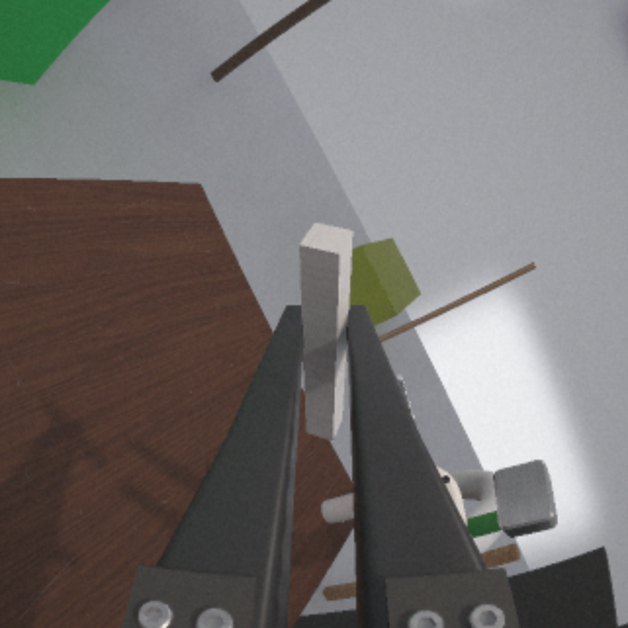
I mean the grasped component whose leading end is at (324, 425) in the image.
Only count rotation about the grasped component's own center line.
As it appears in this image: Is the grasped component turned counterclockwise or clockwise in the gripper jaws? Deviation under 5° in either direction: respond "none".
clockwise
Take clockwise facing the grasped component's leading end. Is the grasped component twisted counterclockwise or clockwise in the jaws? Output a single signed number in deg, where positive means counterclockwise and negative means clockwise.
+20
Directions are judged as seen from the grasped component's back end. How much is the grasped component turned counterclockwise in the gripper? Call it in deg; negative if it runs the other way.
-20
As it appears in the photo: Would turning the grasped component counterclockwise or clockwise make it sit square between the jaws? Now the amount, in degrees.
20° counterclockwise
